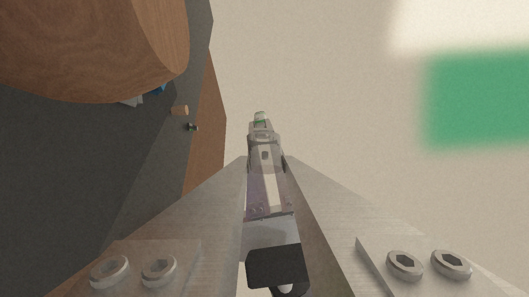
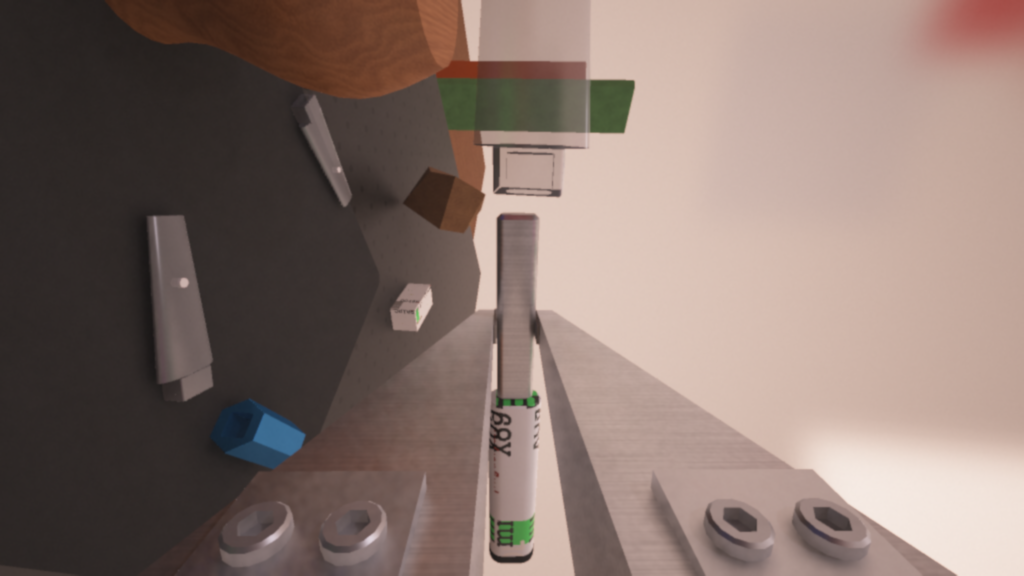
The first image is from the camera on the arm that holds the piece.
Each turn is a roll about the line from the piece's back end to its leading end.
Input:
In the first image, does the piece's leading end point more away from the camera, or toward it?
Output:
away
